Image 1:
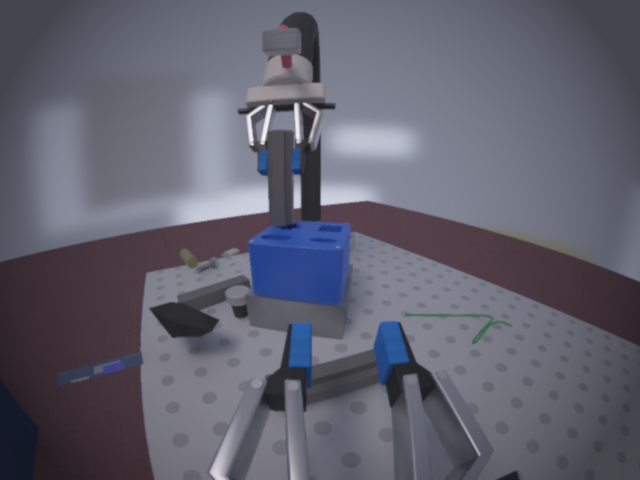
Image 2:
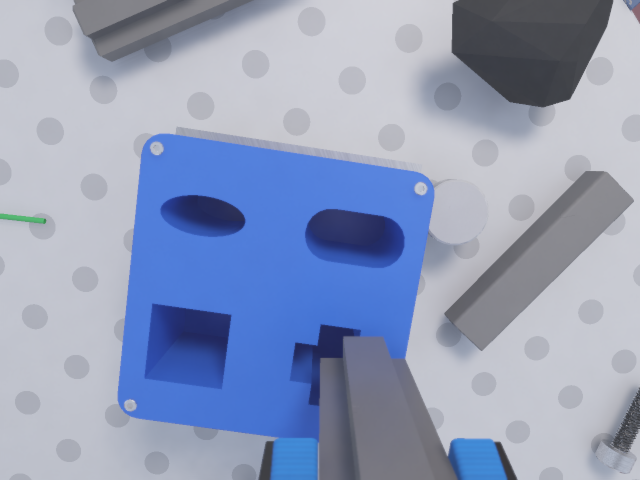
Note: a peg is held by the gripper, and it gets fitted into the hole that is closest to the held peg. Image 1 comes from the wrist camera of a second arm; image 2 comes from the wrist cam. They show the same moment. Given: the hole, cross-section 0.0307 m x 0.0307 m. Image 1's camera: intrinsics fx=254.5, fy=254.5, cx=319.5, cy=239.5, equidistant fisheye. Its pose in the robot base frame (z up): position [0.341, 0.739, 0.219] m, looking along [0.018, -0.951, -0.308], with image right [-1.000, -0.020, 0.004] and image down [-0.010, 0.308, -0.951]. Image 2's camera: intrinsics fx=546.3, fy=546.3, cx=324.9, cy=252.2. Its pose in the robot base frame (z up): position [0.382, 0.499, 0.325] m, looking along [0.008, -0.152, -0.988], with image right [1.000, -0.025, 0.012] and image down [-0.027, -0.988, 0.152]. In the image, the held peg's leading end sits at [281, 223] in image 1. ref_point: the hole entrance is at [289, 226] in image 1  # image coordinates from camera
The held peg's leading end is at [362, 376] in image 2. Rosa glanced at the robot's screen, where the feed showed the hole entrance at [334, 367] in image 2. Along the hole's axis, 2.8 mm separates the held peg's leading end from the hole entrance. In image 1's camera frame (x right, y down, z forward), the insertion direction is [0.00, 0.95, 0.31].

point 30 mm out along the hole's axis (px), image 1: [288, 203]

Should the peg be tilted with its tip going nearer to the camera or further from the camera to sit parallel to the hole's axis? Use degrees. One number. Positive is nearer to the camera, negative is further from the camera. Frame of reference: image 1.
0

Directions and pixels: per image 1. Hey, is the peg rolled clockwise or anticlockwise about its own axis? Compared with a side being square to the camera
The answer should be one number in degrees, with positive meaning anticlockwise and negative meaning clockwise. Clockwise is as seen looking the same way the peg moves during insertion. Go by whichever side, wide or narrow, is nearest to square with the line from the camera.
-12
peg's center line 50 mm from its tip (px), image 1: [280, 184]

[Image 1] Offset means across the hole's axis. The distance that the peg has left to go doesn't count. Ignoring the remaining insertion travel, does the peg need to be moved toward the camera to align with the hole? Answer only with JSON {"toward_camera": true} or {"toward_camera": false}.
{"toward_camera": true}

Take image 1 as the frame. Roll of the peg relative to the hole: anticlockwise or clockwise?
anticlockwise
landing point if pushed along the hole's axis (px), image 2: [361, 373]
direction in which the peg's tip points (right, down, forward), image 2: [0.00, -0.15, 0.99]

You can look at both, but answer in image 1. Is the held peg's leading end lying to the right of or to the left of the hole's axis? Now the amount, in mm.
left, 9.3 mm

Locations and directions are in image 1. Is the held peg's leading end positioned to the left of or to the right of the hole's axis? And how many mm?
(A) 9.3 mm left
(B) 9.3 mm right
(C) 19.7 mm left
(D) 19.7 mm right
A
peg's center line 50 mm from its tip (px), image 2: [375, 445]
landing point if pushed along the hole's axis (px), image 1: [281, 225]
